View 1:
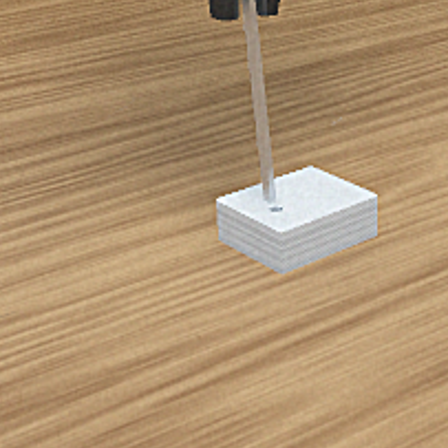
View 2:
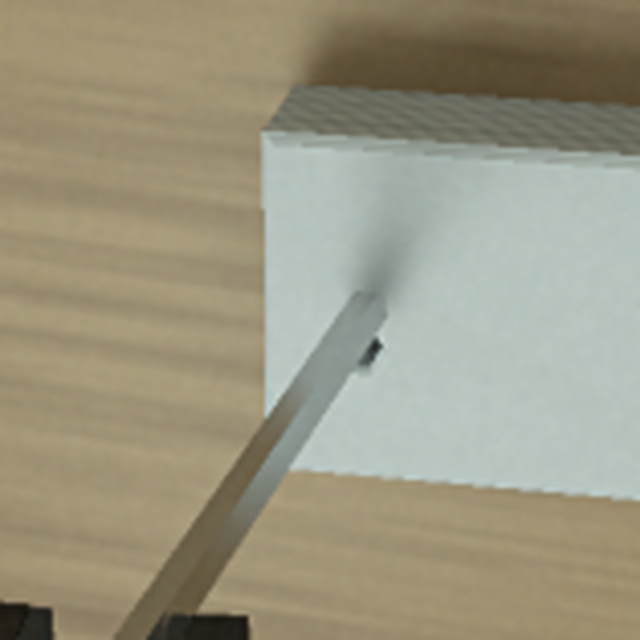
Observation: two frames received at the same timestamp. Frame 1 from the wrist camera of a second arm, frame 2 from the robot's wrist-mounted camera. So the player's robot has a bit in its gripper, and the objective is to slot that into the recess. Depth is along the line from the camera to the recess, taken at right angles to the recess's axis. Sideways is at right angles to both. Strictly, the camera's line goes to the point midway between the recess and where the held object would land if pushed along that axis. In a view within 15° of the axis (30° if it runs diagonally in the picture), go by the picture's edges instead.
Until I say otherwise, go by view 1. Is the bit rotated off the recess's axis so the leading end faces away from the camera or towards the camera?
Away

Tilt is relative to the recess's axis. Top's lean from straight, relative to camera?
4° toward the camera.

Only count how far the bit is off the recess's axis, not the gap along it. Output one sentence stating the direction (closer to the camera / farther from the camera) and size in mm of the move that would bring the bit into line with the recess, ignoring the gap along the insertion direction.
Move it 3.6 mm closer to the camera.

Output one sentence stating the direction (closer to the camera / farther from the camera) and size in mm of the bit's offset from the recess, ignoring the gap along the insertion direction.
The bit is 3.6 mm farther from the camera.

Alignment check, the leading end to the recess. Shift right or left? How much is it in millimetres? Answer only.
Right, 1.5 mm

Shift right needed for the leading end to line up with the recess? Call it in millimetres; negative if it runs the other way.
1.5

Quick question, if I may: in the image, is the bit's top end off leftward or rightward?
It is off 4° leftward.

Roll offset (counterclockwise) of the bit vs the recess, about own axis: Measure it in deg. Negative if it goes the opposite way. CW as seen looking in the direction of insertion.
0
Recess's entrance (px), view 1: (275,208)
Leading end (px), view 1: (269,199)
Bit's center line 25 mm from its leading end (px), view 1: (261,120)
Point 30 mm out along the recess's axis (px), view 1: (272,109)
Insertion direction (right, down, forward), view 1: [0.01, 0.87, 0.49]
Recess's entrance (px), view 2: (356,347)
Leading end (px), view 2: (366,311)
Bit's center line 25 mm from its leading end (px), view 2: (282,436)
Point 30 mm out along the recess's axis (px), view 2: (290,500)
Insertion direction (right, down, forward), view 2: [0.18, -0.56, 0.81]
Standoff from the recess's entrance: 1.3 mm
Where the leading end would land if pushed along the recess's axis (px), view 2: (368,306)
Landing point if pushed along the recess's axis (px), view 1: (270,203)

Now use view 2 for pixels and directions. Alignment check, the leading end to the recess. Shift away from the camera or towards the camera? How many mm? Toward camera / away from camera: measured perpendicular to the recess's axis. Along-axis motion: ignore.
Away, 3.9 mm
